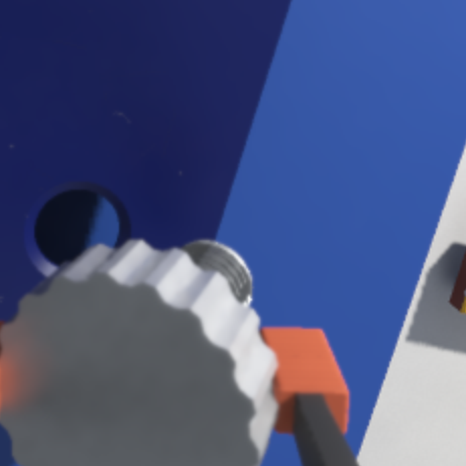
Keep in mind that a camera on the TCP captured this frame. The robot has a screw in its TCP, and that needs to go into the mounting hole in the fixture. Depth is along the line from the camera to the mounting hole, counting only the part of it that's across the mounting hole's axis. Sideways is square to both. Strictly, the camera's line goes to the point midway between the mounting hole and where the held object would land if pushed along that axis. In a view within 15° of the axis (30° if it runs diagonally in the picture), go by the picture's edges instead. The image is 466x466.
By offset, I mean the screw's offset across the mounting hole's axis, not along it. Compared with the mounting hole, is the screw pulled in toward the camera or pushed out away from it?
Pushed out
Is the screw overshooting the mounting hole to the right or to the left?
right
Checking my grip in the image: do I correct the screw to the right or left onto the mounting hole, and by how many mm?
Left, 19.0 mm
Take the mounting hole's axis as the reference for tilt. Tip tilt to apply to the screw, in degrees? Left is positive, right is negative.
+27°
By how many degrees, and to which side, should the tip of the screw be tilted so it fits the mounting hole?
27° to the left
